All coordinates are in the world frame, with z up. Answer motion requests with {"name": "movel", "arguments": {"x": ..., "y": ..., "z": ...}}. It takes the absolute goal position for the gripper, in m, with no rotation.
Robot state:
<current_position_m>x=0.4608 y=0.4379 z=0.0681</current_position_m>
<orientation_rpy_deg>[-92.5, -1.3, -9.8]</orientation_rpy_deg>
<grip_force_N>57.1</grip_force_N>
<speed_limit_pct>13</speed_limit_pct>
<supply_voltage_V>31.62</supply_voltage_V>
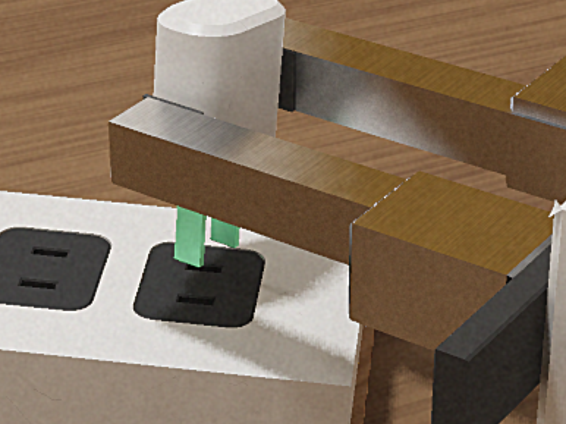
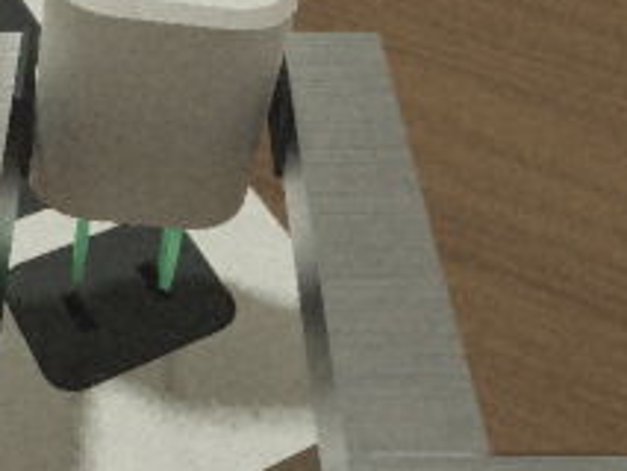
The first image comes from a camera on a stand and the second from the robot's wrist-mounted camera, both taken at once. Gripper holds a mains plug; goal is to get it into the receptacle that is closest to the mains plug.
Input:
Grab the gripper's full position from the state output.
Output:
x=0.4608 y=0.4379 z=0.0681
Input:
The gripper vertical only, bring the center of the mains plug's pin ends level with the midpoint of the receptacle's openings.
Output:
{"name": "movel", "arguments": {"x": 0.4608, "y": 0.4379, "z": 0.0607}}
